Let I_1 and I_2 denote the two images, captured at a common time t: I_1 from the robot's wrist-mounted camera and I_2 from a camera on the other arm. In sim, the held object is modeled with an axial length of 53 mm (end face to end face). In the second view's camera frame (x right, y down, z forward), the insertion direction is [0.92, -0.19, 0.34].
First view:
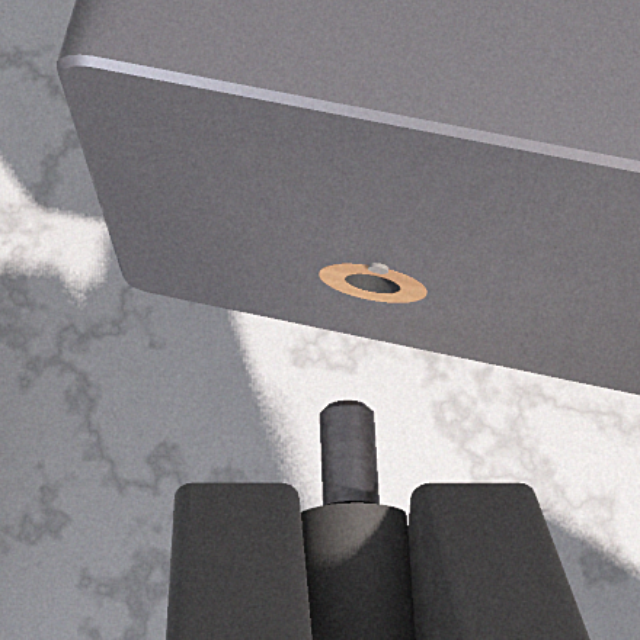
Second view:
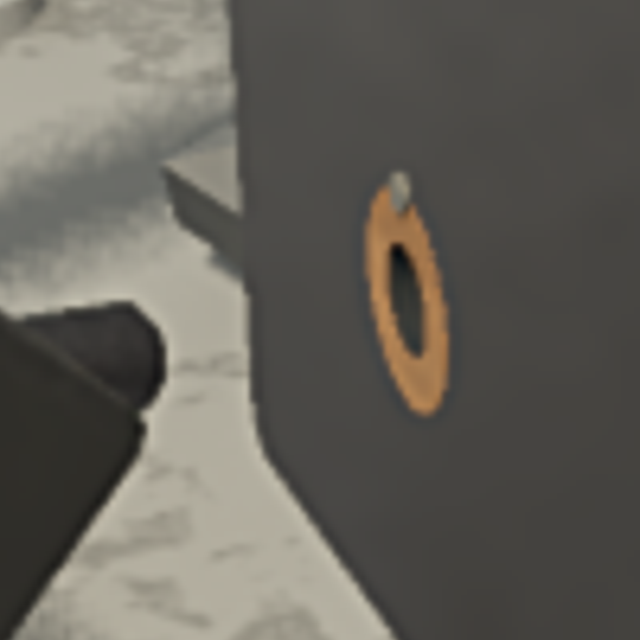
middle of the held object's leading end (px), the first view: (346, 405)
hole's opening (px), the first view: (372, 283)
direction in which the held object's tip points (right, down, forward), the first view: [0.00, -0.89, 0.45]
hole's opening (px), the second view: (407, 300)
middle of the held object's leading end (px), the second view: (147, 353)
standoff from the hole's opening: 13.1 mm
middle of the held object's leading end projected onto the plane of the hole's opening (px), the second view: (405, 307)
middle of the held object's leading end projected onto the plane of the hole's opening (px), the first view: (369, 284)
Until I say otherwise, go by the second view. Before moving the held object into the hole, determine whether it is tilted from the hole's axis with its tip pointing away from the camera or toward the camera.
away
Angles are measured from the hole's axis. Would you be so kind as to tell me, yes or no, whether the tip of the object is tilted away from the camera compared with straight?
Yes
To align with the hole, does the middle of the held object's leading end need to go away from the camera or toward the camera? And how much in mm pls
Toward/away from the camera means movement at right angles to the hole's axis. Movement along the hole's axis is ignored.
0.5 mm toward
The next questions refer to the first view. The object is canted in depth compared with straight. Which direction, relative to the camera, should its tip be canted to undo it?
Toward the camera
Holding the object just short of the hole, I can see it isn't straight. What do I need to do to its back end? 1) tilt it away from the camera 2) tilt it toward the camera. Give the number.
1
